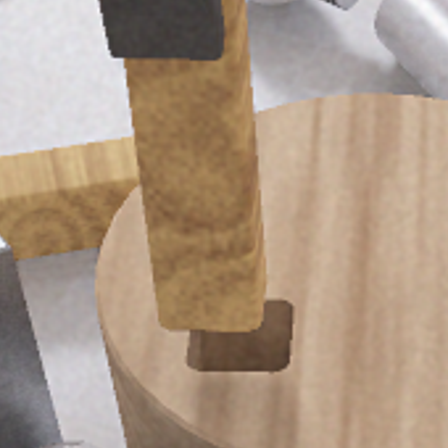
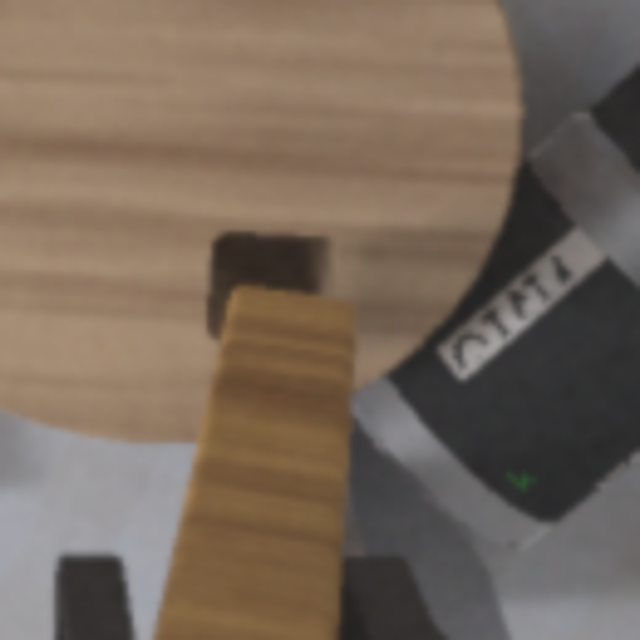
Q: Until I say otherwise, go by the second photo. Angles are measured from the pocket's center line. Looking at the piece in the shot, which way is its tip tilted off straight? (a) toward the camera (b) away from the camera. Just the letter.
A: b
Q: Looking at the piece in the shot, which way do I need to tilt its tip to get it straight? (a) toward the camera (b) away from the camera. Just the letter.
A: a
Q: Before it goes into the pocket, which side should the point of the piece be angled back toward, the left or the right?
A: It should be angled back toward the left.
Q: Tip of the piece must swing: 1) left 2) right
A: 1
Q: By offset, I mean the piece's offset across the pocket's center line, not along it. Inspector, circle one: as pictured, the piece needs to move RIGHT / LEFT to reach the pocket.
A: Left
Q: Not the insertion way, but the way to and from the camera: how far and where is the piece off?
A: 4 mm too far from the camera
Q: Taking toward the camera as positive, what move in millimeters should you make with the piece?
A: 4 mm
